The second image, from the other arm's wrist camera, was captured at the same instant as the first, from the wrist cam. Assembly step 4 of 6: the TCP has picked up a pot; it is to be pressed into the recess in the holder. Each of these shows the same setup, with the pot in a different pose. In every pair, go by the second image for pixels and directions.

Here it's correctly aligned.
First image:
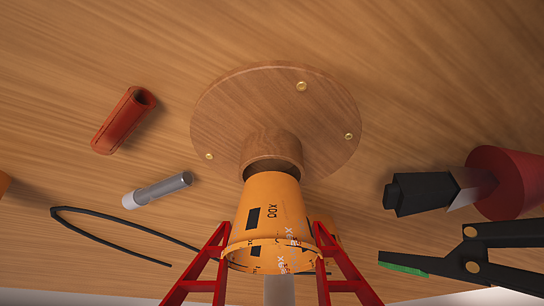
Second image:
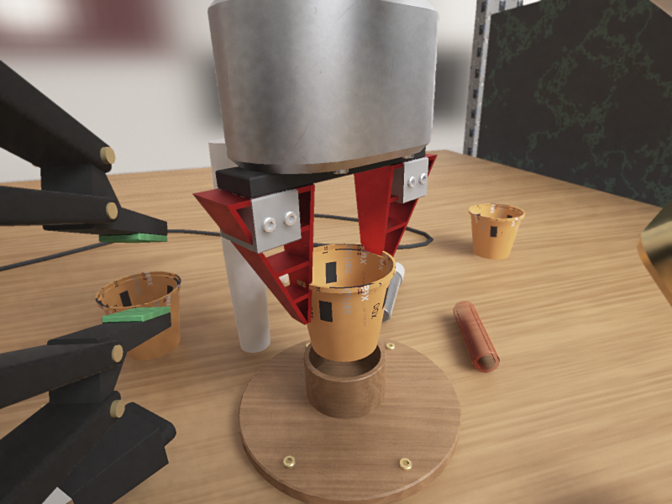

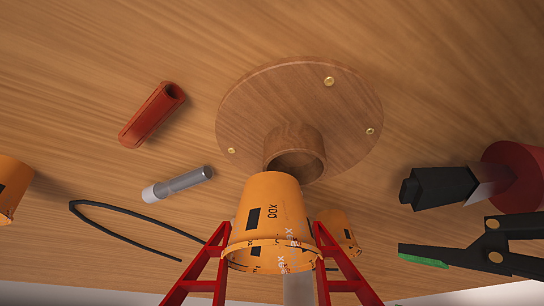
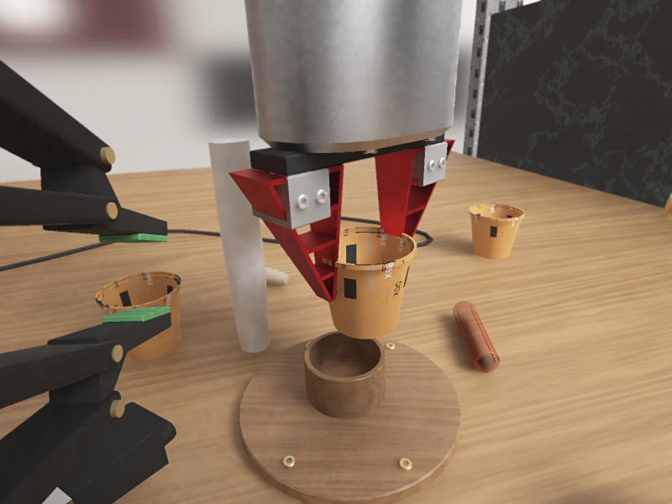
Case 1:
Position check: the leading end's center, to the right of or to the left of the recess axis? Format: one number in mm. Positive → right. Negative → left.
9.4
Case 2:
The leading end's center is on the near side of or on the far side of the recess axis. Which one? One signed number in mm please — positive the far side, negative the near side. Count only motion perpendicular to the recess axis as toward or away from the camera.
9.1
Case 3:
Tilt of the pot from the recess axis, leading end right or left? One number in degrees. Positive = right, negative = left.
0
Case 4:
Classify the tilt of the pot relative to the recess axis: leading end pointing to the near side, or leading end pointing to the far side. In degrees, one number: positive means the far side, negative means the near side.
0
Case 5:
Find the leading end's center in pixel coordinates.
(364, 320)
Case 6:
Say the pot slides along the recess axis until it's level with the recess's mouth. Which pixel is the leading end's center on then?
(364, 341)
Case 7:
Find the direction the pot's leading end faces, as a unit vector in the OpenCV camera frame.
[0.03, 0.92, 0.39]

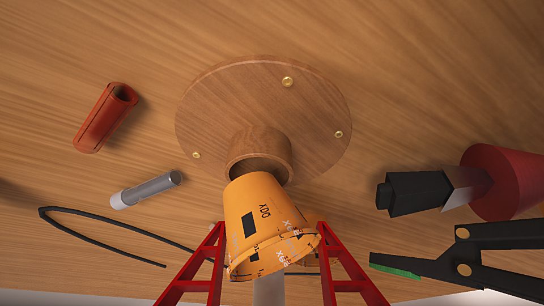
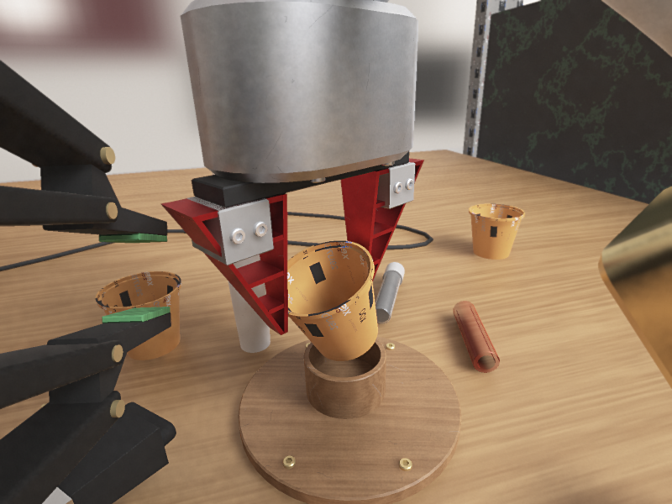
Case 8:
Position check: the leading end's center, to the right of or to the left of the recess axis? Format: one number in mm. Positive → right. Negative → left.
1.2
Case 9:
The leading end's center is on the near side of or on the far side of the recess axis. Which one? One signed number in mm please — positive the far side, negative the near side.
5.8
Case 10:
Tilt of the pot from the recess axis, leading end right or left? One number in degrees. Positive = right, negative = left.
15
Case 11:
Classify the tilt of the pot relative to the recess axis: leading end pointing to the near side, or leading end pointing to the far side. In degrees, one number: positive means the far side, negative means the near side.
15
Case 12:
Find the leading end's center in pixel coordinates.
(346, 334)
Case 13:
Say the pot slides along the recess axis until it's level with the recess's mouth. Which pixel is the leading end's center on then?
(347, 345)
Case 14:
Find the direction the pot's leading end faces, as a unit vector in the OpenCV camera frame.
[0.30, 0.75, 0.58]

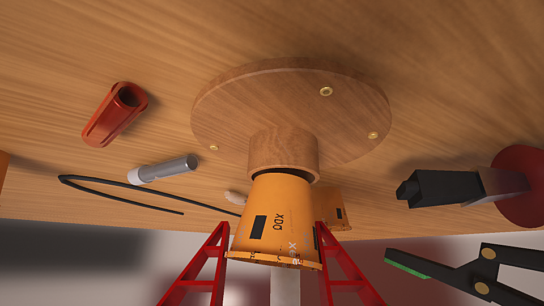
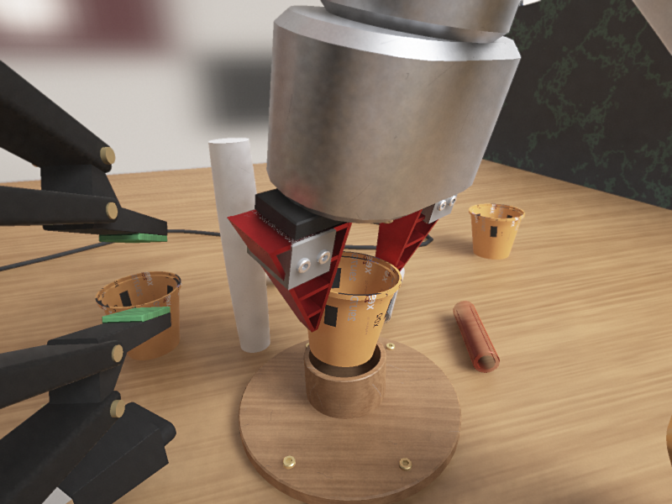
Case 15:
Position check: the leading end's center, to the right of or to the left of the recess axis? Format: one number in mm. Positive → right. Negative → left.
-1.4
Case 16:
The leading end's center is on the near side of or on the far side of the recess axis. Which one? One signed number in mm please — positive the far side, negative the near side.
2.1
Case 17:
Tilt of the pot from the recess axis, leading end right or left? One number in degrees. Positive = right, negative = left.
-7
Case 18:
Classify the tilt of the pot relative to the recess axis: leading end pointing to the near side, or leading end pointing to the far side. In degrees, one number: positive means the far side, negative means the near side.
-1
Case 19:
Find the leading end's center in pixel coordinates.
(341, 346)
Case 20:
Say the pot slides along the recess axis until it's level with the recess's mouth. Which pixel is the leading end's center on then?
(341, 350)
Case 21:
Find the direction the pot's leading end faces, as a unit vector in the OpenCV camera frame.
[-0.09, 0.92, 0.37]

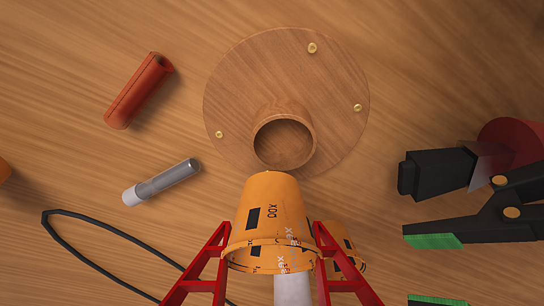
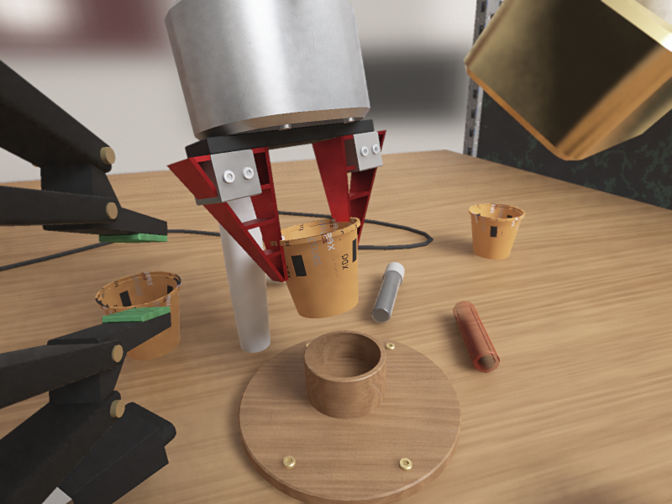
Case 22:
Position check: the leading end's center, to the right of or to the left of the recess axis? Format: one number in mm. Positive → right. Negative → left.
-7.0
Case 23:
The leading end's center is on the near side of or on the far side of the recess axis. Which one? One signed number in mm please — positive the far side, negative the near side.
17.0
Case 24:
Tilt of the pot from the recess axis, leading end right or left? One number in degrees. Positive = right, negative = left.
9
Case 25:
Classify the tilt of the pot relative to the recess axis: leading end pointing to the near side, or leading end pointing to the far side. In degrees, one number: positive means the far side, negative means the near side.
-10
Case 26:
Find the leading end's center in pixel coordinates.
(328, 305)
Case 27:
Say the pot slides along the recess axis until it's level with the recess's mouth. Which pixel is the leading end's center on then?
(329, 332)
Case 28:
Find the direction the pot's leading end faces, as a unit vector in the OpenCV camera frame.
[0.19, 0.96, 0.22]
